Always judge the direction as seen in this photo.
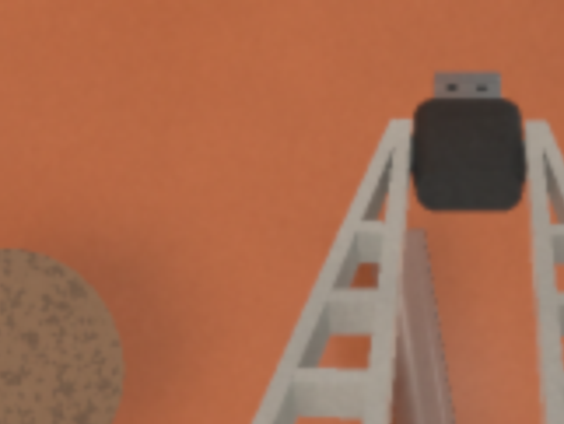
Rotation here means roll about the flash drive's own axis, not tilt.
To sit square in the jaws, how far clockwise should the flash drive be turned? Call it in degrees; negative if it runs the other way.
0
